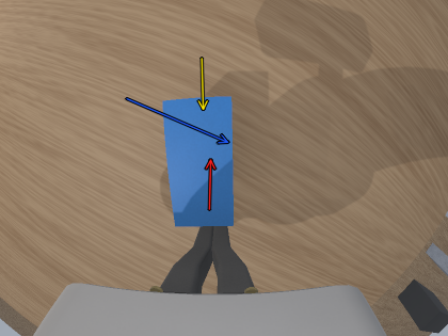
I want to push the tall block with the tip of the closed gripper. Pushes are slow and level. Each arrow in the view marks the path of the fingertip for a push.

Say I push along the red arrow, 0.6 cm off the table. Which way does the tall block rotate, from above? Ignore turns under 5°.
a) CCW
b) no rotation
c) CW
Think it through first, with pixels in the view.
The push goes from (209, 209) to (210, 160).
In the view, it goes mostly up.
The center of mass is at (207, 150). Projected to the push's height, it's at (211, 143).
The push's line passes through the center of mass.
Pushing up, through the center of mass, slides it with almost no turn.
Answer: b
